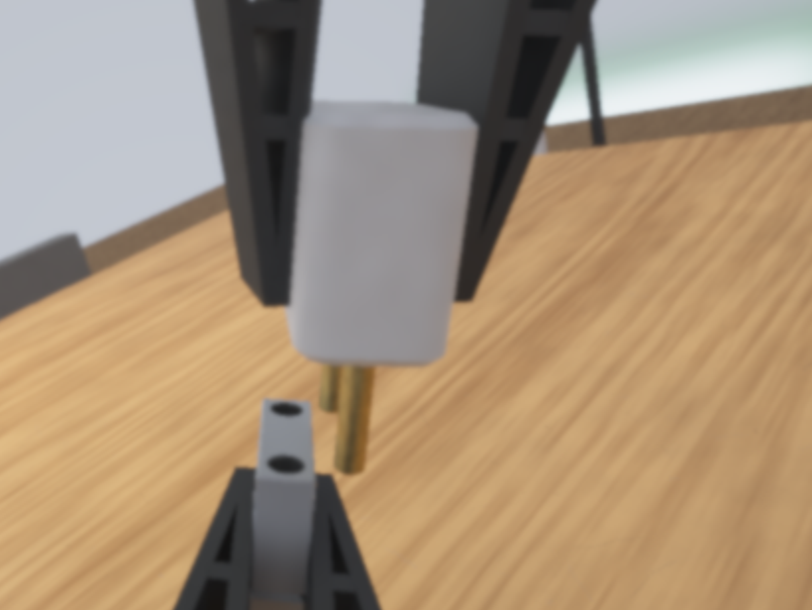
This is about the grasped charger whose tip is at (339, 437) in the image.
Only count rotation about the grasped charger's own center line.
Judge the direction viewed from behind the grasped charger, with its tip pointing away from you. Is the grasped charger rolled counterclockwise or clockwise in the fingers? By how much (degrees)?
clockwise, 12°
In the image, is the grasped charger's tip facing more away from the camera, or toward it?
away
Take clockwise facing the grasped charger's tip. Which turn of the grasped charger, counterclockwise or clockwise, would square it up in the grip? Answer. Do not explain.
clockwise
